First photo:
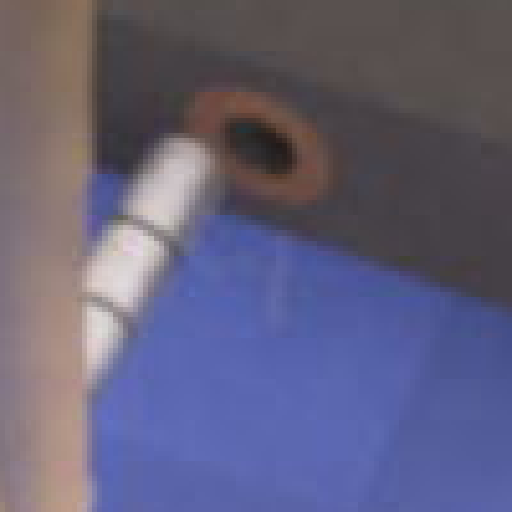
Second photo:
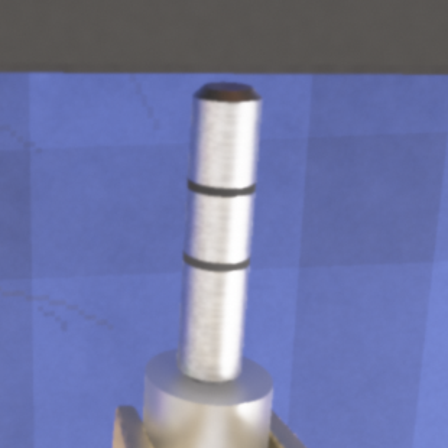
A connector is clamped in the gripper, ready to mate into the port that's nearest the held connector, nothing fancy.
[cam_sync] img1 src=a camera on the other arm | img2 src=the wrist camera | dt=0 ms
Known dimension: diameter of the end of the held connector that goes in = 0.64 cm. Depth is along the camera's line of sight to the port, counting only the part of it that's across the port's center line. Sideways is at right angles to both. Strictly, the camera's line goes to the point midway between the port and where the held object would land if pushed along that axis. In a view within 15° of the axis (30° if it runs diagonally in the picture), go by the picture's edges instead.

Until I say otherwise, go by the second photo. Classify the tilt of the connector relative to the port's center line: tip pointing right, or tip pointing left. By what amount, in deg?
1° left

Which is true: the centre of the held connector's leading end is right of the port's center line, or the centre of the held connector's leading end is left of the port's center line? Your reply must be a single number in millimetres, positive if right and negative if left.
-3.8
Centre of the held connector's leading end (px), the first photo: (194, 158)
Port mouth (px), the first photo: (258, 145)
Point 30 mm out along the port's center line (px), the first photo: (76, 447)
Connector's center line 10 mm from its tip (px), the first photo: (137, 254)
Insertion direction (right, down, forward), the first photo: [0.41, -0.74, 0.54]
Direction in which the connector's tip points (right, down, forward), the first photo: [0.39, -0.74, 0.55]
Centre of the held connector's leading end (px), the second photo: (227, 86)
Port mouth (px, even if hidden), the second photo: (274, 55)
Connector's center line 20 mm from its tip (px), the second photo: (214, 284)
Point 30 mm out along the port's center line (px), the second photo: (242, 347)
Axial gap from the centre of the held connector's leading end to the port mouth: 3.0 mm
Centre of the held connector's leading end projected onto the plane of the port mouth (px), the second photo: (230, 54)
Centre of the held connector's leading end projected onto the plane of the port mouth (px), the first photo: (211, 131)
